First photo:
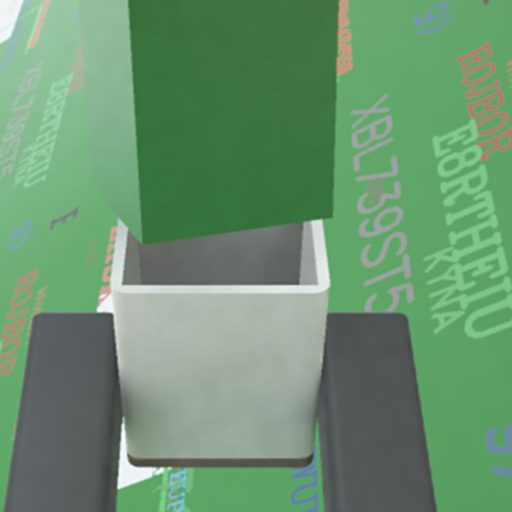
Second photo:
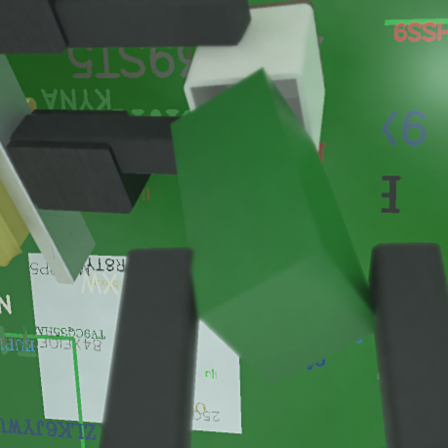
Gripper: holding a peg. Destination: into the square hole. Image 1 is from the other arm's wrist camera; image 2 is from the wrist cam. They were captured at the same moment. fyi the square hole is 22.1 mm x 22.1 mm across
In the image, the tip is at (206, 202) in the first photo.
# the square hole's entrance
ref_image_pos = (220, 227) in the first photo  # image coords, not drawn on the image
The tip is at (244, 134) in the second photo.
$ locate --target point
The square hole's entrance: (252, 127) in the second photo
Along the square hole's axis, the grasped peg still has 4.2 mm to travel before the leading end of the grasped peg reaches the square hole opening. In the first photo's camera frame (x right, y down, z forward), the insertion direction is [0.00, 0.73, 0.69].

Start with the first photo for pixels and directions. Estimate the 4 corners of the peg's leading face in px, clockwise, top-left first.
(93, 188), (259, 167), (332, 217), (142, 245)
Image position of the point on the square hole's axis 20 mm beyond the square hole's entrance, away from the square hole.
(220, 73)
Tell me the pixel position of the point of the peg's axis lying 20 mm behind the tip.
(201, 22)
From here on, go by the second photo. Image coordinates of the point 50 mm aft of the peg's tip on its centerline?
(289, 303)
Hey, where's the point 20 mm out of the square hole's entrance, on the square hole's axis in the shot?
(240, 189)
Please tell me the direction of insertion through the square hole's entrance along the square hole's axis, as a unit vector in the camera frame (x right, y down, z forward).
[0.08, -0.74, 0.67]
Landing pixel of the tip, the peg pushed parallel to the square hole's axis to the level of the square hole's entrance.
(247, 121)
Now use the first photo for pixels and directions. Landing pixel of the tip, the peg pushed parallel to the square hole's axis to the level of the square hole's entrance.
(207, 232)
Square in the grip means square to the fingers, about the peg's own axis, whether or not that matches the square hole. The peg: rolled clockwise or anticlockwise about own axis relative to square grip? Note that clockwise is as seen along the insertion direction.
Anticlockwise
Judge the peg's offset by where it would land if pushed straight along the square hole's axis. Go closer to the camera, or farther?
Farther.
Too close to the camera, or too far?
Too close.
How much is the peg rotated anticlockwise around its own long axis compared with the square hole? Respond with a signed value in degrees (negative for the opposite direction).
20
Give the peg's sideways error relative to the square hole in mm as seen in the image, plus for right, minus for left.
-1.5 mm
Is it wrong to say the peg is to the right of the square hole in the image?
Yes
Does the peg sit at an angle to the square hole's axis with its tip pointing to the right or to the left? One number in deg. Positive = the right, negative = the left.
1
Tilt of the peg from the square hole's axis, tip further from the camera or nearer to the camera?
Nearer
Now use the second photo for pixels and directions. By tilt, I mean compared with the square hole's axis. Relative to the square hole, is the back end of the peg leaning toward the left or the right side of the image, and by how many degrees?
Toward the right side, 15 degrees
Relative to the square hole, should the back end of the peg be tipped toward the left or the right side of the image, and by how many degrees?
Toward the left side, 15 degrees
